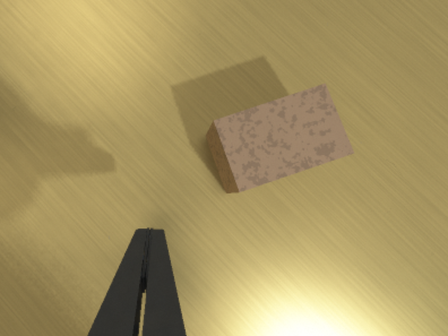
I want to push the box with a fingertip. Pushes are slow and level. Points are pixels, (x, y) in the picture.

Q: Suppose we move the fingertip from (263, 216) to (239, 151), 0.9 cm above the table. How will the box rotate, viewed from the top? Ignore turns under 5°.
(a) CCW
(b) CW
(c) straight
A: b
